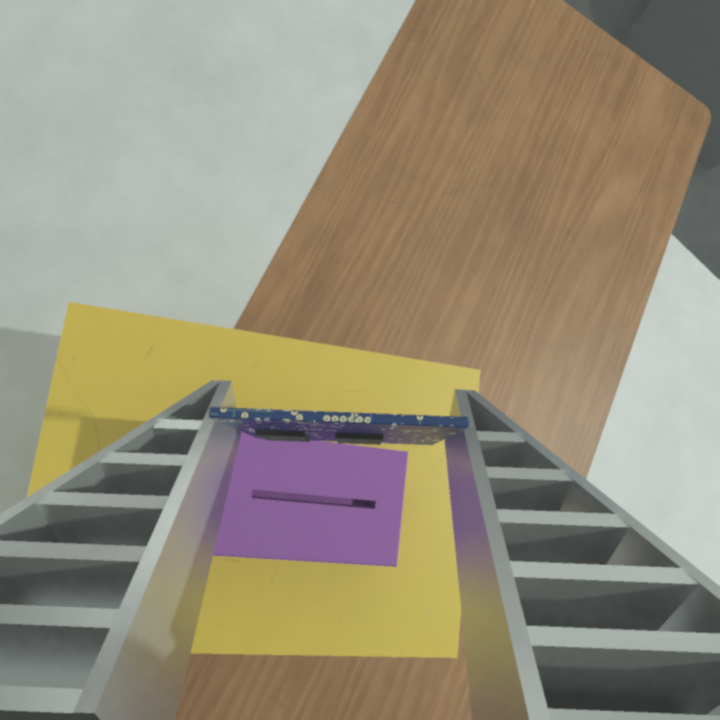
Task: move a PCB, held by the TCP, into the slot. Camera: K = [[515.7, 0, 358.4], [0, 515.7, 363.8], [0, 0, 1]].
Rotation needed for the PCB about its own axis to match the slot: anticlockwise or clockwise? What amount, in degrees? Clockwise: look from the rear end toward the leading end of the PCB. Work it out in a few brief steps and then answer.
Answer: Across its leading end, its midline runs from (258, 435) to (431, 441)
Matched to the slot, that would run from (259, 429) to (431, 447)
So it's rolled about 4° anticlockwise
Final answer: clockwise, 4 degrees
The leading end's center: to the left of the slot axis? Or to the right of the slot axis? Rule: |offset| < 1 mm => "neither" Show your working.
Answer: Leading end at (345, 438), slot at (315, 499)
Gap along the axis ≈ 50.1 mm
Pushed straight in, it lands at (307, 436)
Its miss has a component of 9.0 px to the left
Scale that way ≈ 3.2 px/mm
Offset = 9.0 / 3.2 = 2.8 mm
Final answer: left
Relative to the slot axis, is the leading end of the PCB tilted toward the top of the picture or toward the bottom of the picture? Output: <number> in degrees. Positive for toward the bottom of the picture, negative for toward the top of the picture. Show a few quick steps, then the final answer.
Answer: Leading end at (345, 438)
30 mm back along its center line: (340, 423)
If it were straight, that would be at (388, 440)
The difference has a component of 17.6 px toward the top of the picture
At about 6.25 px/mm, that's 17.6 / 6.25 = 2.8 mm
Its rear end leans asin(2.8 / 30) = 5° that way, so its leading end points toward the bottom of the picture
Final answer: 5
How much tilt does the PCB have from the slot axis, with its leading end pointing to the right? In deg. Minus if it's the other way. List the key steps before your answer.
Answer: Leading end at (345, 438)
30 mm back along its center line: (340, 423)
If it were straight, that would be at (388, 440)
The difference has a component of 46.0 px to the left
At about 5.96 px/mm, that's 46.0 / 5.96 = 7.7 mm
Its rear end leans asin(7.7 / 30) = 15° that way, so its leading end points to the right
Final answer: 15
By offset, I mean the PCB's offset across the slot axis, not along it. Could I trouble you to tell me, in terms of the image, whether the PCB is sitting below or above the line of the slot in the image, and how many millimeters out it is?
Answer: Above, 19.3 mm
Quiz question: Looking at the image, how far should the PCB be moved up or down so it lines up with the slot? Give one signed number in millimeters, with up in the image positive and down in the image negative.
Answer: -19.3 mm
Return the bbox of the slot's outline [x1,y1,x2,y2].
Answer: [251, 489, 375, 509]
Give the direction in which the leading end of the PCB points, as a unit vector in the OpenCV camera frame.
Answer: [0.00, 0.22, 0.98]
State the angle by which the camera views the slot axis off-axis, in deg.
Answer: 13 degrees
